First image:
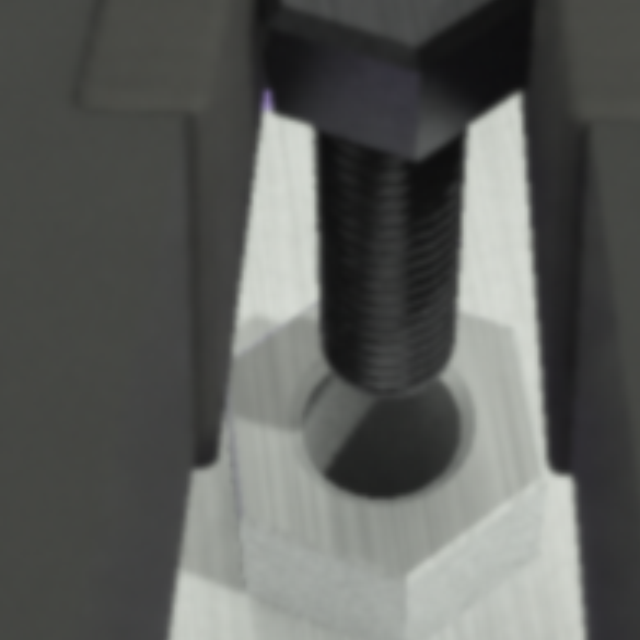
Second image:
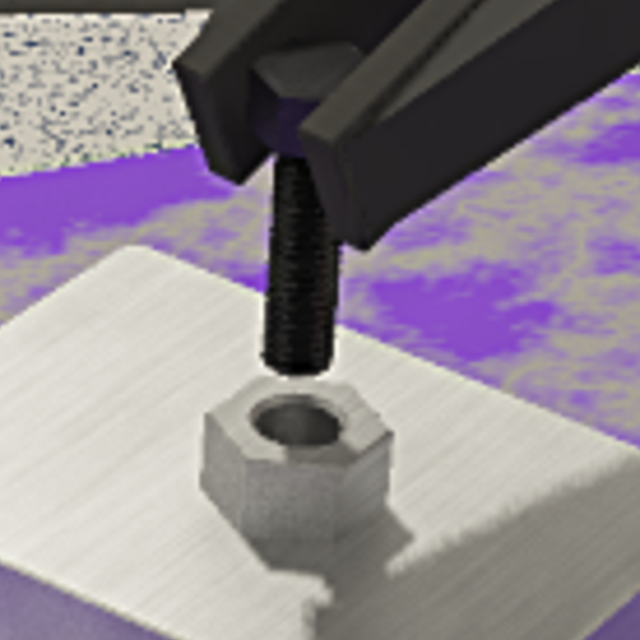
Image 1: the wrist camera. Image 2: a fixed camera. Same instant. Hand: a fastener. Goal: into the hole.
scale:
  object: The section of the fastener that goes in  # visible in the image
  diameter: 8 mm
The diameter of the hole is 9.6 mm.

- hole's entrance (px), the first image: (381, 419)
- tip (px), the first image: (387, 340)
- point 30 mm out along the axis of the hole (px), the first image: (383, 124)
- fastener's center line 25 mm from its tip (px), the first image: (391, 79)
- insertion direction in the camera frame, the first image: [-0.01, 0.65, 0.76]
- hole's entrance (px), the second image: (299, 420)
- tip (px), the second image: (296, 360)
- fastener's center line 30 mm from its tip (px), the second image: (315, 114)
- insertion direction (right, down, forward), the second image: [-0.10, 0.79, 0.61]
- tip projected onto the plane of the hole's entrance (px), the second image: (292, 421)
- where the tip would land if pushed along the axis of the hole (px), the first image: (386, 407)

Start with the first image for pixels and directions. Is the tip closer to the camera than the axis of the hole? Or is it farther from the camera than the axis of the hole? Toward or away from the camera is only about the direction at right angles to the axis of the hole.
farther

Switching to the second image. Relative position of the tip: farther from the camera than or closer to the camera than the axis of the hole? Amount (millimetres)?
0 mm
